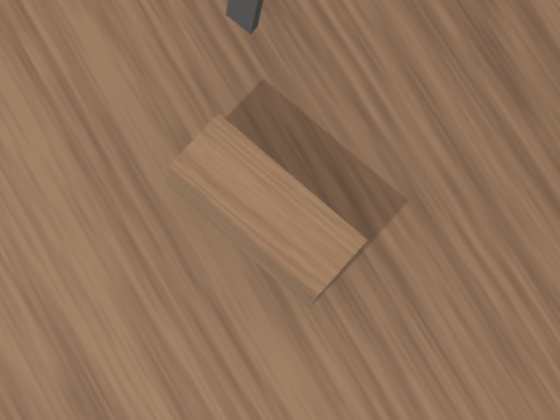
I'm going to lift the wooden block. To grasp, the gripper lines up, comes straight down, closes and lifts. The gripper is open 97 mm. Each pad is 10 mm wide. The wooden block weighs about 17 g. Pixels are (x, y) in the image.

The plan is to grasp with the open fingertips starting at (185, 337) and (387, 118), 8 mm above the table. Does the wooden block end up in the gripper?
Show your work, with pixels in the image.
Way in: clear.
The fingers overlap it by 11 mm from their tips.
Width at the pads: 23 mm
Once gripped, the pads press on it head-on.
Weight: about 17 g
Center of mass: (264, 211), 9 mm horizontally from the middle of where it's gripped
The pads can hold that.
Answer: Yes.
